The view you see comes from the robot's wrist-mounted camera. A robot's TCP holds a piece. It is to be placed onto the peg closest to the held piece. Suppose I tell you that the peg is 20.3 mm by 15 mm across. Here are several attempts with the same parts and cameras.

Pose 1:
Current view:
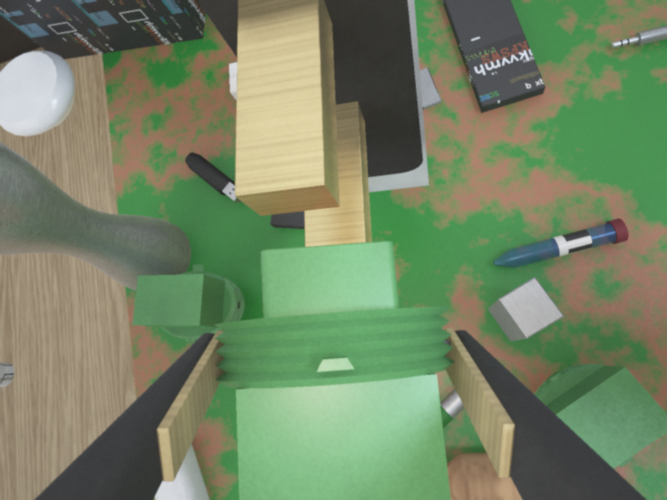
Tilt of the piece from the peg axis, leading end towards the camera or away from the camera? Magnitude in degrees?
towards, 2°
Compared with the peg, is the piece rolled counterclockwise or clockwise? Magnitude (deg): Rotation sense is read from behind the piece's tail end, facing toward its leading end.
clockwise, 13°

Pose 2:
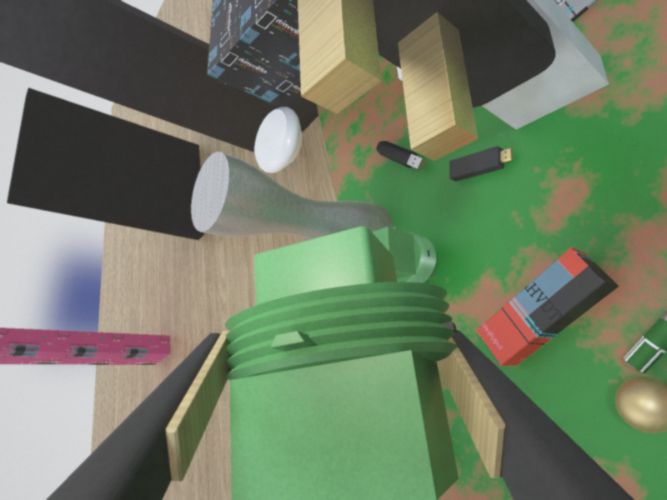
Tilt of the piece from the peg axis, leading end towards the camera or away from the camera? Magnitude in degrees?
away, 4°
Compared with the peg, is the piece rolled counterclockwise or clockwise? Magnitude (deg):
clockwise, 27°

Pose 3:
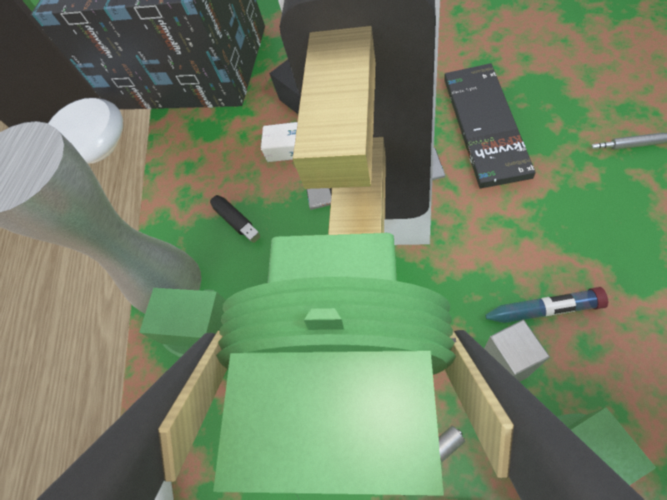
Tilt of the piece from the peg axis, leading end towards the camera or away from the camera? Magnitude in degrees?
away, 2°
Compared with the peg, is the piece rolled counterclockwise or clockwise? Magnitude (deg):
clockwise, 4°

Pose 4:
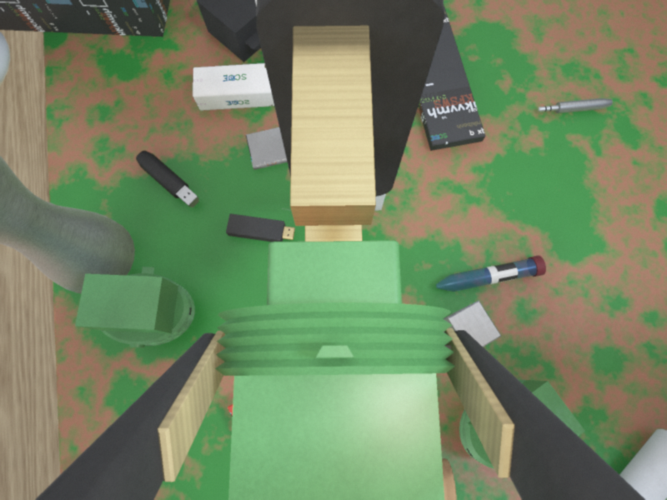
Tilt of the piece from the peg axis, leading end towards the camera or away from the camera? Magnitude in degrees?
0°
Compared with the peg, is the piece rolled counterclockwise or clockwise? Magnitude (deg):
0°

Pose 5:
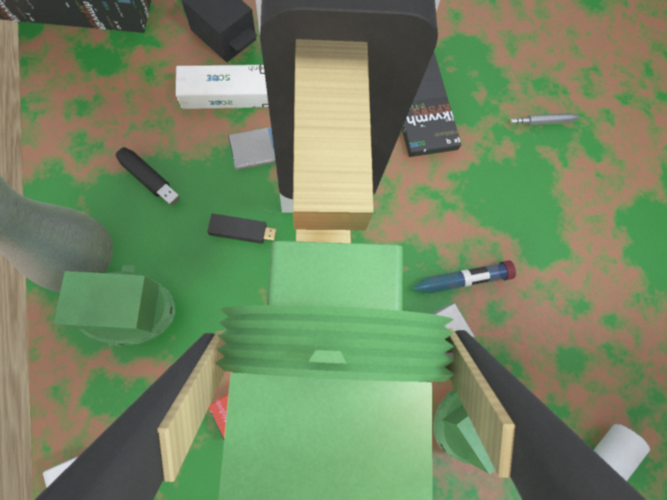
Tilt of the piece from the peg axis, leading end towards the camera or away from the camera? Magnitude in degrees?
towards, 2°
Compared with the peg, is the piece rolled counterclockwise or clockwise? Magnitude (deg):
counterclockwise, 7°

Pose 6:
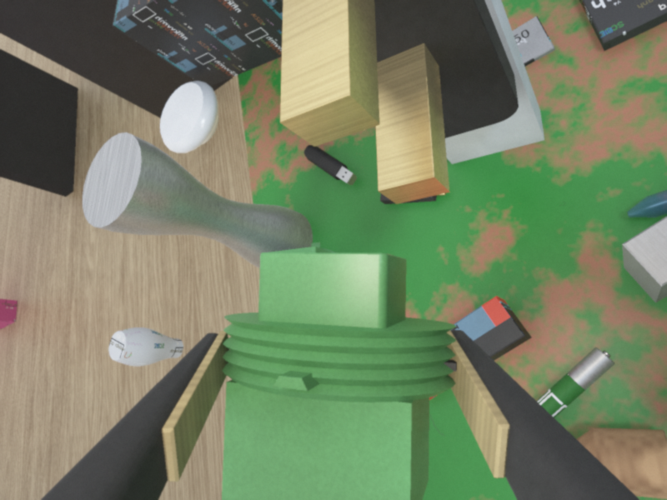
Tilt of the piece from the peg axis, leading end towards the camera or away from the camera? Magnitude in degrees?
towards, 12°
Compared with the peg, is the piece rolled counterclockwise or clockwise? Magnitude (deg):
clockwise, 14°

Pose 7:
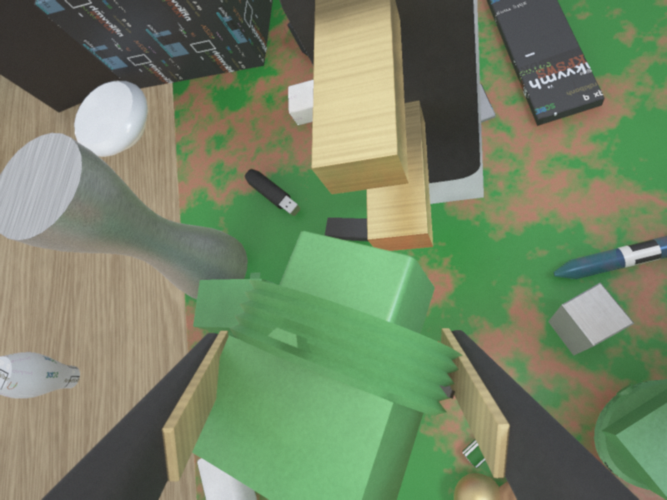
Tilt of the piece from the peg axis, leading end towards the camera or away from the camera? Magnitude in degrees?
towards, 3°
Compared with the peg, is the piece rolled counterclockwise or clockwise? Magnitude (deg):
counterclockwise, 5°

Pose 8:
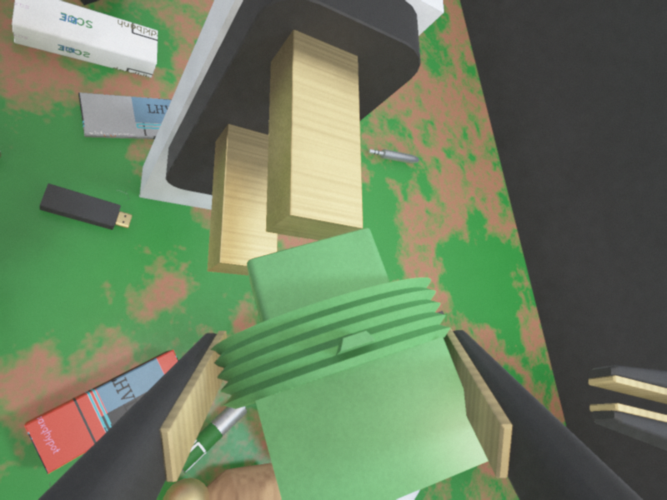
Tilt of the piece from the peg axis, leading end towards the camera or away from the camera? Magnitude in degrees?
away, 3°
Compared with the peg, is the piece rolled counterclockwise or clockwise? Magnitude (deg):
counterclockwise, 23°
